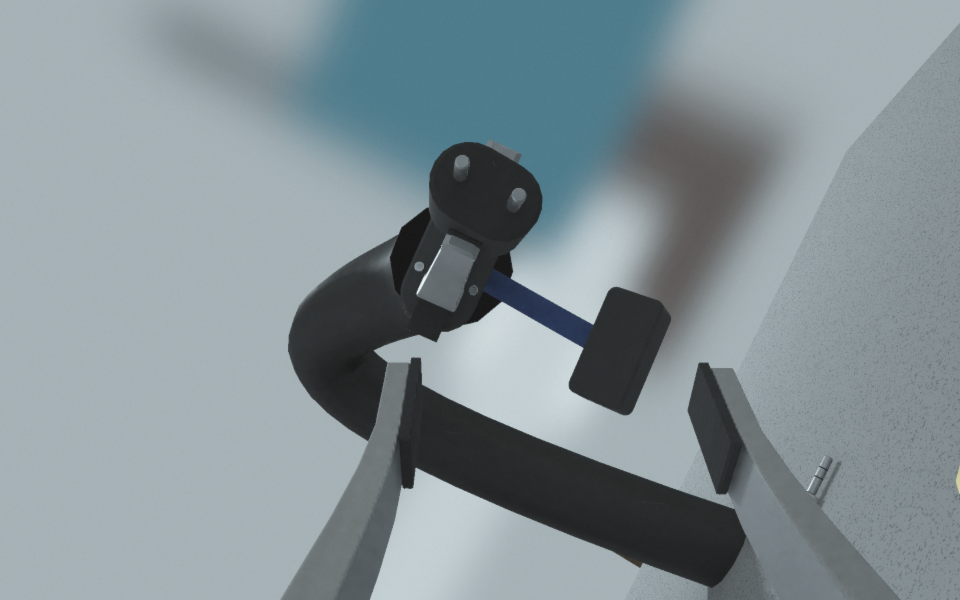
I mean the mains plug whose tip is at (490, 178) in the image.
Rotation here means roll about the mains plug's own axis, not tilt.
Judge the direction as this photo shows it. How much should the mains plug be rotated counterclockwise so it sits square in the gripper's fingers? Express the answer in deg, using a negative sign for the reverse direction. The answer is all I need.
6
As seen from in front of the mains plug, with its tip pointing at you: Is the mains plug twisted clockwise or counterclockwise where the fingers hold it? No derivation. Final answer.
Clockwise
